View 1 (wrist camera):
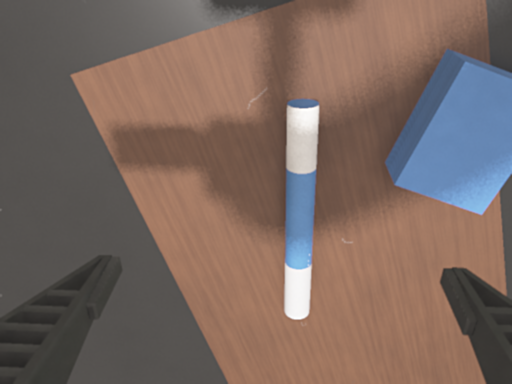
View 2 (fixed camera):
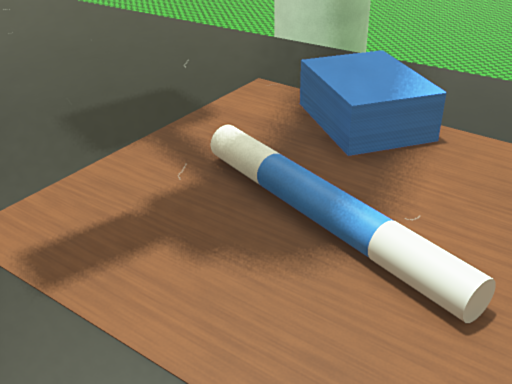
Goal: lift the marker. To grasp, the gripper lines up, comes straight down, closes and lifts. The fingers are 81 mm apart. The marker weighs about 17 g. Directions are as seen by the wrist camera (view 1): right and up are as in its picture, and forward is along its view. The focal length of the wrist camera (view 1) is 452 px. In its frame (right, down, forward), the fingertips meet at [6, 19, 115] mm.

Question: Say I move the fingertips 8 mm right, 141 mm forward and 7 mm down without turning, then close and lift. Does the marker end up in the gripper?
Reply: No.

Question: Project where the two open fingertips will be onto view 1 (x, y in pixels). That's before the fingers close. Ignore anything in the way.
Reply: [209, 236] and [352, 241]

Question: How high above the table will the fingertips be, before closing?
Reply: 19 mm
